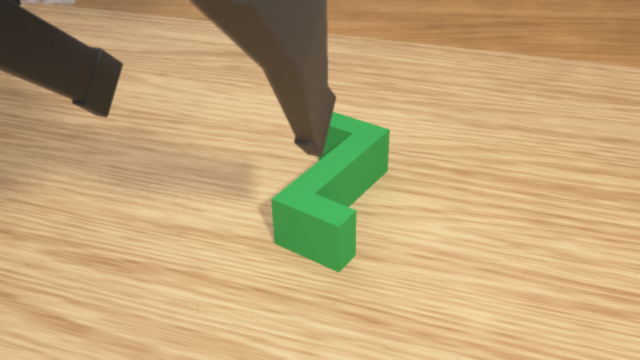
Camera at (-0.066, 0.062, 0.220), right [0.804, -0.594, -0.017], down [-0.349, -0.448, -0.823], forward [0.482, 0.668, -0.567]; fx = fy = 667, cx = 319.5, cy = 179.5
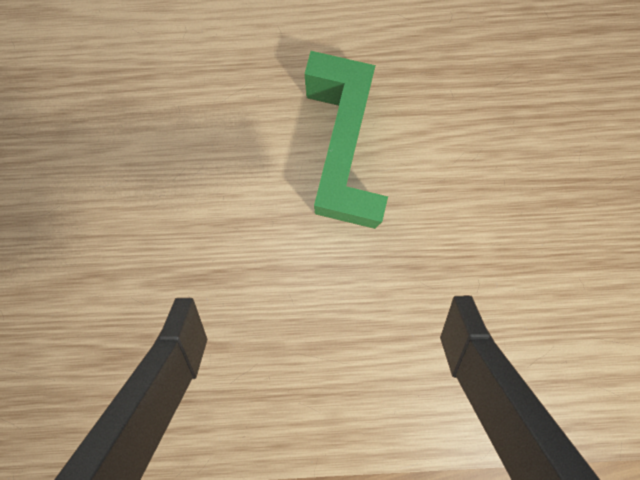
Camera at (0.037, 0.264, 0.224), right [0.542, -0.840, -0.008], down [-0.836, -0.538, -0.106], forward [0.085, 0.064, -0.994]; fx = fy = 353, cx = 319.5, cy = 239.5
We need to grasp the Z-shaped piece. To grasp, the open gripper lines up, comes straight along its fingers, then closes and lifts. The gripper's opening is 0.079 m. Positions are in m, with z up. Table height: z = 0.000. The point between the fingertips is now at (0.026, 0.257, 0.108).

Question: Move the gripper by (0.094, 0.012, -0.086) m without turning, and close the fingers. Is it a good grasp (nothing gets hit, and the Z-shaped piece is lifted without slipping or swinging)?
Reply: No.
